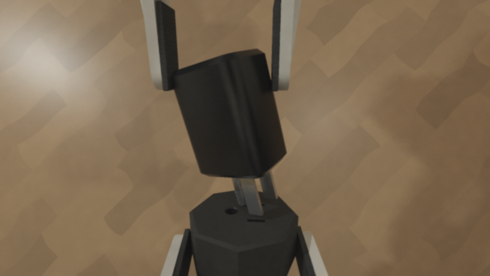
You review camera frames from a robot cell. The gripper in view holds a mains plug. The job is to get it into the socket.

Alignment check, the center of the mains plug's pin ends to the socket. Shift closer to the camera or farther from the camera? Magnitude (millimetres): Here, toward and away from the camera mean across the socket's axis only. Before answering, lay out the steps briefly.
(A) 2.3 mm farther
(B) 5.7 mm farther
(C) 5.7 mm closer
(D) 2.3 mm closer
Tip at (254, 204), socket at (244, 211)
Gap along the axis ≈ 1.8 mm
Pushed straight in, it lands at (254, 208)
Its miss has a component of 2.8 px farther from the camera
Scale that way ≈ 1.21 px/mm
Offset = 2.8 / 1.21 = 2.3 mm
Answer: D
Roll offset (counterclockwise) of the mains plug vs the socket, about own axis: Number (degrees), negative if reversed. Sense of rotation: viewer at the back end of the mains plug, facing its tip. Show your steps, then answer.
Across its tip, its midline runs from (240, 202) to (270, 207)
Matched to the socket, that would run from (236, 208) to (272, 201)
So it's rolled about 31° clockwise
Answer: -31
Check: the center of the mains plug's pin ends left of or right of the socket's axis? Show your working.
Tip at (254, 204), socket at (244, 211)
Gap along the axis ≈ 1.8 mm
Pushed straight in, it lands at (254, 208)
Its miss has a component of 9.6 px right
Scale that way ≈ 2.27 px/mm
Offset = 9.6 / 2.27 = 4.2 mm
Answer: right
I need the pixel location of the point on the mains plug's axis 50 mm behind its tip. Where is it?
(224, 94)
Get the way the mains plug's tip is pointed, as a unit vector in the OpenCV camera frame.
[0.25, 0.94, 0.25]
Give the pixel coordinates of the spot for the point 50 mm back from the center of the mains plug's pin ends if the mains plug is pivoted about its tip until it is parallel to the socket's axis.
(255, 90)
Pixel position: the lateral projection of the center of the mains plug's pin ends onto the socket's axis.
(244, 207)
